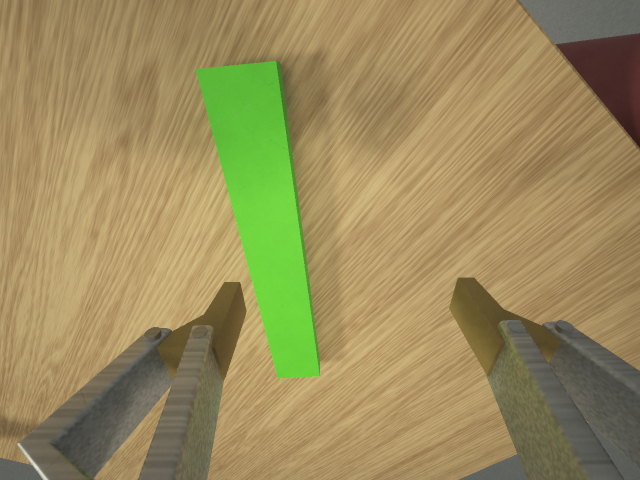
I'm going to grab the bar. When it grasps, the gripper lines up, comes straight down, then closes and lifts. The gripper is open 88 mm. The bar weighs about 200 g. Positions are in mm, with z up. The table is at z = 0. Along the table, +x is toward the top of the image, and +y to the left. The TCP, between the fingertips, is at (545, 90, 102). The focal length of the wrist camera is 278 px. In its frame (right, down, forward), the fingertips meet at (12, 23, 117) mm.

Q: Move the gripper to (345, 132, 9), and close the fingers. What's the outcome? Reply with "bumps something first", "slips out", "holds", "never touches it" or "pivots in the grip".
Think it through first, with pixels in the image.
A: Open fingertips: (251, 377) and (333, 376)
Their height above the table: 9 mm
Way in: clear.
Between the pads: nothing. They close 4 mm to the side of it.
Answer: never touches it
